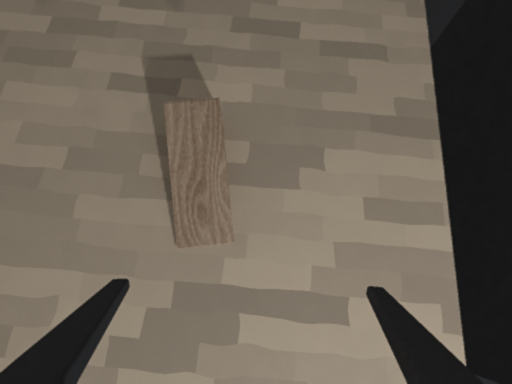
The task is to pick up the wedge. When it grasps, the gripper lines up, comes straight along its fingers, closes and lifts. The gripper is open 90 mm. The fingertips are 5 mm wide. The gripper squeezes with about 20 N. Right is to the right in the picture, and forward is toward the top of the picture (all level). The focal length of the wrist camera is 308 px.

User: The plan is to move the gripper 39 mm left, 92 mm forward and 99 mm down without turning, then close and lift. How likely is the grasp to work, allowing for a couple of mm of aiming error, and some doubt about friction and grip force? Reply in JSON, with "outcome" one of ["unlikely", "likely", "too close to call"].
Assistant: {"outcome": "too close to call"}
